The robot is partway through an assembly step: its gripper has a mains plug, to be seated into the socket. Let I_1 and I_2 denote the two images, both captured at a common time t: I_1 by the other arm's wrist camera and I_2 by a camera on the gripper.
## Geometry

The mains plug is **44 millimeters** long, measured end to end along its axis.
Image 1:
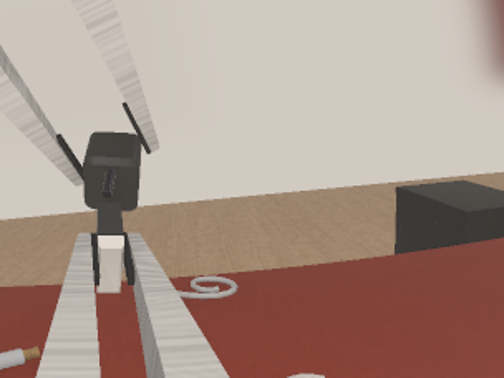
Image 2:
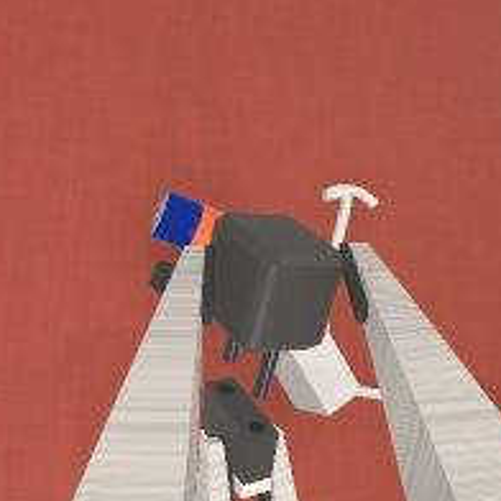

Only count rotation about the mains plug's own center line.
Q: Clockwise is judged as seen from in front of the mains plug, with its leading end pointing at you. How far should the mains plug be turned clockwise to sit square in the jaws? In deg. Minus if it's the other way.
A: -26
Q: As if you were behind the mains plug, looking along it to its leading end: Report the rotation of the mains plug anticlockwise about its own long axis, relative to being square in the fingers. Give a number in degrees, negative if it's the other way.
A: 26
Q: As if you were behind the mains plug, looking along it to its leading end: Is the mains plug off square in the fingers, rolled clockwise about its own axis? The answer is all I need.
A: No
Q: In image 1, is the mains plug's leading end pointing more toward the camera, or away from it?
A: Toward
